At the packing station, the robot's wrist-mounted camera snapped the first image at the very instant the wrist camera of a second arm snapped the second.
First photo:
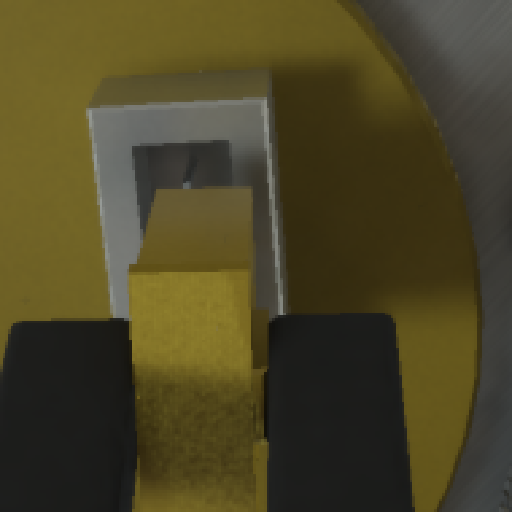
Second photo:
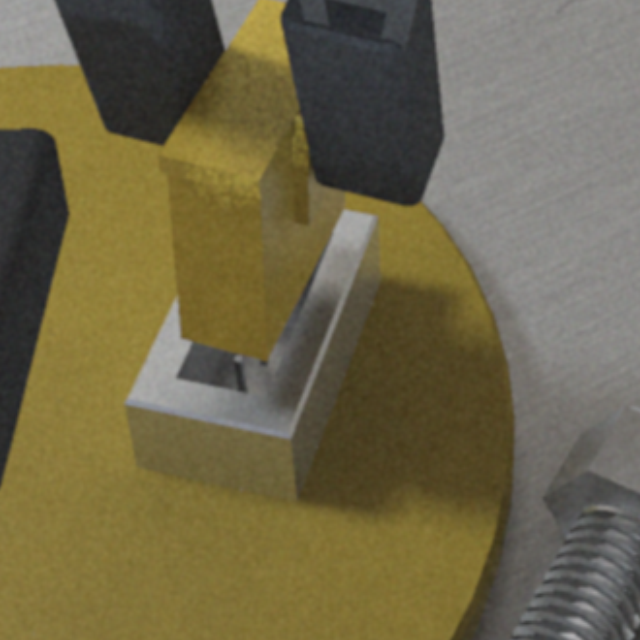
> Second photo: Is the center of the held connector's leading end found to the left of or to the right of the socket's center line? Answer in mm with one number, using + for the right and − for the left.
1

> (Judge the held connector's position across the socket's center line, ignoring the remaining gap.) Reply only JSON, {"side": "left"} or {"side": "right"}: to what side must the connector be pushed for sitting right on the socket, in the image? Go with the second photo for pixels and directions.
{"side": "left"}

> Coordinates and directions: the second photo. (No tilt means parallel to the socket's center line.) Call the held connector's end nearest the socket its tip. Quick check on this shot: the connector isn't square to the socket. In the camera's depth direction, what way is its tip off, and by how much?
Toward the camera, 1.6°

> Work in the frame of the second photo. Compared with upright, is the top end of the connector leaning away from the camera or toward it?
away

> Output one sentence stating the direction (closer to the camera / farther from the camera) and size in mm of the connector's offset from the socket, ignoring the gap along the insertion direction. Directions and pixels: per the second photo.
The connector is 2 mm closer to the camera.

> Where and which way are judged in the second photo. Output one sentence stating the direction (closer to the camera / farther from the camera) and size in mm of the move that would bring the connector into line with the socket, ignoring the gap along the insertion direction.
Move it 2 mm farther from the camera.

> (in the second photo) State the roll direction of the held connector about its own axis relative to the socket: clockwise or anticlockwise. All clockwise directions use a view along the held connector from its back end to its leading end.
Clockwise

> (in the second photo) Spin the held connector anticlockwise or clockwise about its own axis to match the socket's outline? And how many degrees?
Anticlockwise, 2.8°

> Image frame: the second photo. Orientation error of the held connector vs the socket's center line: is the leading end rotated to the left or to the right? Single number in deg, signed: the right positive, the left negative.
-2.5

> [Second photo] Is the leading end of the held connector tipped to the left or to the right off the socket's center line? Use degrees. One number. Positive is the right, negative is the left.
-2.5
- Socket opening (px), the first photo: (191, 250)
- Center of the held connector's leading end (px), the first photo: (209, 296)
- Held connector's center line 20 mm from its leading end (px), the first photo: (197, 386)
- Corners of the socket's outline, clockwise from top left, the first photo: (131, 145), (229, 139), (248, 350), (155, 355)
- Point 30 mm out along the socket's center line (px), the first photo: (159, 393)
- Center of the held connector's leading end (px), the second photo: (266, 272)
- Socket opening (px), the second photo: (257, 302)
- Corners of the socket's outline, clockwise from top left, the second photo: (250, 216), (333, 232), (265, 397), (175, 378)
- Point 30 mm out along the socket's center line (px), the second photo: (233, 86)
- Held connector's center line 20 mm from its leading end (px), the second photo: (261, 120)
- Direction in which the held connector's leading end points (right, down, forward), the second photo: [-0.07, 0.76, 0.64]
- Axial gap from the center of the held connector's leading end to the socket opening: 7 mm
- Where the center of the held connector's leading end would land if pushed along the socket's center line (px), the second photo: (271, 320)
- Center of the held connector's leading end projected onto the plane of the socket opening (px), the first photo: (214, 266)

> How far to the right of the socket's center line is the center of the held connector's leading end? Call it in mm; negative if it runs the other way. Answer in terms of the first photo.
2
